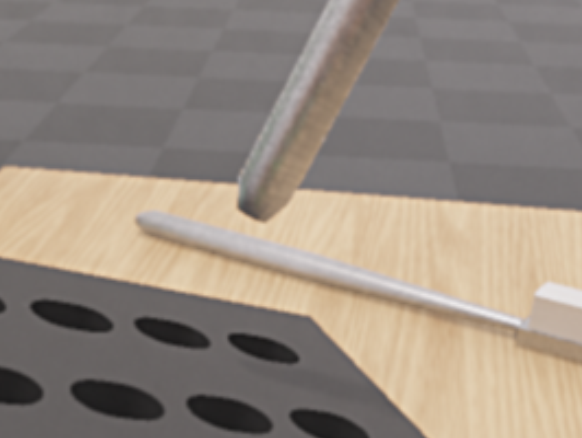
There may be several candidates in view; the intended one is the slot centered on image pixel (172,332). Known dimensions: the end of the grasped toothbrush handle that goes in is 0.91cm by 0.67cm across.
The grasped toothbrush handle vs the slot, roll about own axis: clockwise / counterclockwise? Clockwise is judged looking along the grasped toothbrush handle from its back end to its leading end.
counterclockwise
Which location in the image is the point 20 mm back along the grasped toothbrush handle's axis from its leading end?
(320, 83)
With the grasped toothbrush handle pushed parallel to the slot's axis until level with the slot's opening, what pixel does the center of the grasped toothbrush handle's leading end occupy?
(206, 348)
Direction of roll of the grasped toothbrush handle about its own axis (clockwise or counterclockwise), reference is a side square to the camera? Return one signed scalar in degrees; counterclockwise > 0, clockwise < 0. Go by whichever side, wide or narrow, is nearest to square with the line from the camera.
-33
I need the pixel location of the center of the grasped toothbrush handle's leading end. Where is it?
(250, 215)
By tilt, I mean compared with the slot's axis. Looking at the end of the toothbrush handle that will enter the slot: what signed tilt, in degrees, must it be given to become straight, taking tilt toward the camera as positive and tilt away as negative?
-5°
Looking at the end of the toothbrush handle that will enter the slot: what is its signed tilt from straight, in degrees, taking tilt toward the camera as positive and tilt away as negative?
5°
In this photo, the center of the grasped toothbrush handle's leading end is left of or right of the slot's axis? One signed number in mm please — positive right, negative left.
5.6
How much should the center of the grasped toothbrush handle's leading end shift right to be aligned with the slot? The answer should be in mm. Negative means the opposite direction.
-5.6
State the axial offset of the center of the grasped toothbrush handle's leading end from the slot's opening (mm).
21.3
